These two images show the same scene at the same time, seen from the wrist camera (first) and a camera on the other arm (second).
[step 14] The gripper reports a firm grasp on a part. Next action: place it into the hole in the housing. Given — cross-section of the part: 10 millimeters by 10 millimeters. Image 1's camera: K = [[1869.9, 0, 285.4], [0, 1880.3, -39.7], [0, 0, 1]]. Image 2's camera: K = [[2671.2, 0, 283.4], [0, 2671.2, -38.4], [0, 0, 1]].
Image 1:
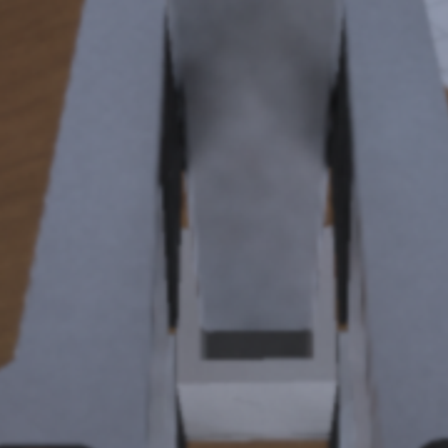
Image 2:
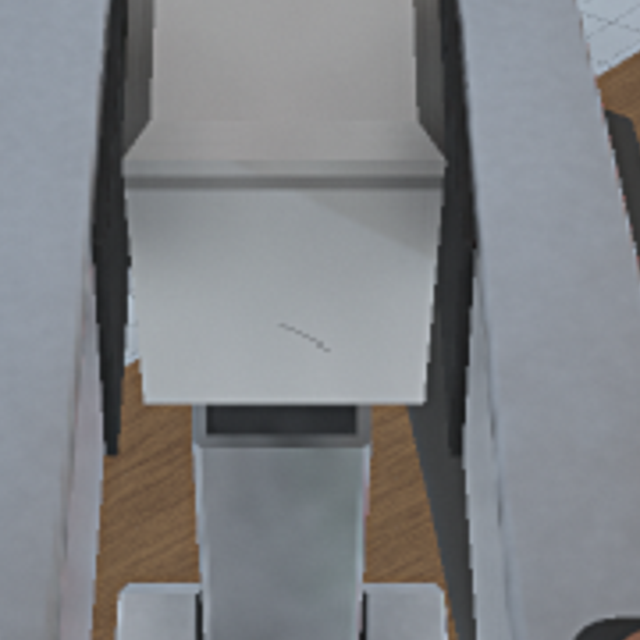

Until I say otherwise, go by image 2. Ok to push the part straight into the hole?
Yes. It's lined up and straight, so push it straight in.
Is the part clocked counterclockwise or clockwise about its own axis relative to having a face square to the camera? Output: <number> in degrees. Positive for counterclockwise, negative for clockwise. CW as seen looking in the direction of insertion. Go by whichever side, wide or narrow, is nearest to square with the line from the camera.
0
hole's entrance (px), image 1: (256,304)
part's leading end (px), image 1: (257,274)
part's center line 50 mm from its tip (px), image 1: (255,37)
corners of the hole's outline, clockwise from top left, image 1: (200,250), (310,248), (313,359), (199,360)
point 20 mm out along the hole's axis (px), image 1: (255,235)
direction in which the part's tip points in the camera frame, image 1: [-0.01, 0.45, 0.89]
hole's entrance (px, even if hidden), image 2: (283,281)
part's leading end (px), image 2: (281,367)
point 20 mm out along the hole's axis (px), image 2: (283,448)
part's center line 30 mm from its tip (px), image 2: (281,582)
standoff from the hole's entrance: 9.6 mm
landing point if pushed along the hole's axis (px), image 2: (281,282)
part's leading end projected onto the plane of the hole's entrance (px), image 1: (257,305)
